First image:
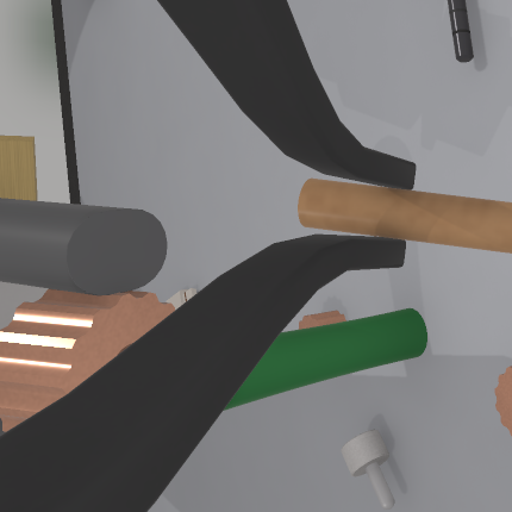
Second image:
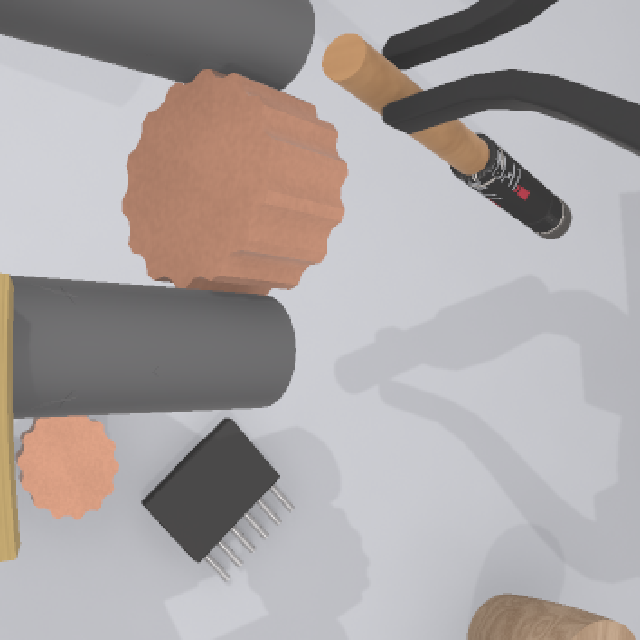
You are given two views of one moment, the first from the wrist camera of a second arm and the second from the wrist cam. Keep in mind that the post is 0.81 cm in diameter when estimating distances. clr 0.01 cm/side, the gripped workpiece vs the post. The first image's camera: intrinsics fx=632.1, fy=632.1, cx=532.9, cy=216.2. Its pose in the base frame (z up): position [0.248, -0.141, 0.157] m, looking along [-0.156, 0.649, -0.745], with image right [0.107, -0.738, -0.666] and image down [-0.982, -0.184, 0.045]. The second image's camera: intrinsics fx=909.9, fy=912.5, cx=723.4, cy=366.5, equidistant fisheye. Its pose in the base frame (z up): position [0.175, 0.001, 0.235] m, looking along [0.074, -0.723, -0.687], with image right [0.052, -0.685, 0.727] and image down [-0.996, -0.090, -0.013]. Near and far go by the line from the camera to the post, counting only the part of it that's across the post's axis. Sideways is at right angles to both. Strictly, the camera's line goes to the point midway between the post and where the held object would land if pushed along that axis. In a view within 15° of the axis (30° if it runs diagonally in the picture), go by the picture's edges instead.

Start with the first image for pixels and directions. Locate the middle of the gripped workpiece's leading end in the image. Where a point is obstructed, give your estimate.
[132, 368]

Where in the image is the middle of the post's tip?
[309, 202]

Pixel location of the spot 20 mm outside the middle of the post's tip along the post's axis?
[194, 188]

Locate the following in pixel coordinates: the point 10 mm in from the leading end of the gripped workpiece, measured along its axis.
[79, 363]

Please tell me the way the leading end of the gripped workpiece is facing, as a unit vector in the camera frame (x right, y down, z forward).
[0.98, 0.05, -0.18]

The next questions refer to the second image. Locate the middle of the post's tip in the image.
[343, 56]

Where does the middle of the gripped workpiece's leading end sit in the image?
[269, 196]

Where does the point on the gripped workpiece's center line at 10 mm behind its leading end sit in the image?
[214, 182]

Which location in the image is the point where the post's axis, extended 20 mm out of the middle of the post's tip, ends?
[276, 4]

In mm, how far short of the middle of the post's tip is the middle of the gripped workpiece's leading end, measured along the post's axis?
24 mm

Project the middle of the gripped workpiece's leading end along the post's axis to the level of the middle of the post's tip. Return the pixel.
[362, 237]

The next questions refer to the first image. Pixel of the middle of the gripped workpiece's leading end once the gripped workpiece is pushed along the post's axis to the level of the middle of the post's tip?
[276, 390]

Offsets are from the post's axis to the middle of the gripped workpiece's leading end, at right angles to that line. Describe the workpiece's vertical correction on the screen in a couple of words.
Move it up

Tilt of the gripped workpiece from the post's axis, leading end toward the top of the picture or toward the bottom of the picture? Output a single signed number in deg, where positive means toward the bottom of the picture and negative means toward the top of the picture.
-3

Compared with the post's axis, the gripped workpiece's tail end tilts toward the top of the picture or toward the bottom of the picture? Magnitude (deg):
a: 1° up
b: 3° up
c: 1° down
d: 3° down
d

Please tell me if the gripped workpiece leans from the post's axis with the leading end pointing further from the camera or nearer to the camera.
Nearer

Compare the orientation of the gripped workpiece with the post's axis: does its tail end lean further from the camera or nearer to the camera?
Further

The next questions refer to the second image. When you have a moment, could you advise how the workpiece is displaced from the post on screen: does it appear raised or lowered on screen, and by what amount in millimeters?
Lowered, 22 mm

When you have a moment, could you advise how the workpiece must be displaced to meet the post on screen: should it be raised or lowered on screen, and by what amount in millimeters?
Raised, 22 mm
